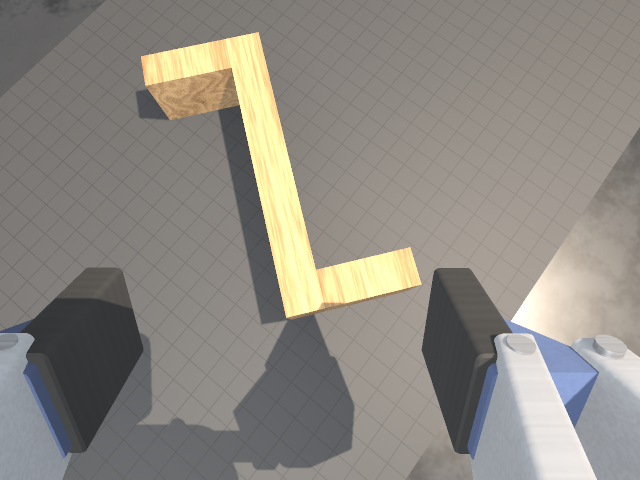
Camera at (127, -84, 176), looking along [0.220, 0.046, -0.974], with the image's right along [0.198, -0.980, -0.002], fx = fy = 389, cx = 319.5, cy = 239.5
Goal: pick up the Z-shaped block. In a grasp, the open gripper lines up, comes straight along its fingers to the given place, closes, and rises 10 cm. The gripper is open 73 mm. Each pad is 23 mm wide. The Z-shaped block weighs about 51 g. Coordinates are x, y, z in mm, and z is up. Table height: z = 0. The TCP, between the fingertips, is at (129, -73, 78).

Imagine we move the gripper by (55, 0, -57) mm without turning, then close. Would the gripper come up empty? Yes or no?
No

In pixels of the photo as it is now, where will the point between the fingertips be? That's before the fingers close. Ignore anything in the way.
(322, 188)

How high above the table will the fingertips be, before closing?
21 mm

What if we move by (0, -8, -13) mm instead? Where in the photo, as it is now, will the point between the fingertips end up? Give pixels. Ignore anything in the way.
(314, 320)

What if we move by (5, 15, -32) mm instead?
(248, 292)

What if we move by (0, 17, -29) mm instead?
(237, 305)

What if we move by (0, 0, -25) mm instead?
(288, 315)

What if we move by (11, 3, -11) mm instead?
(284, 273)

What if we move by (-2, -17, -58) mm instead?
(335, 332)

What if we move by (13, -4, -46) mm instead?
(312, 285)
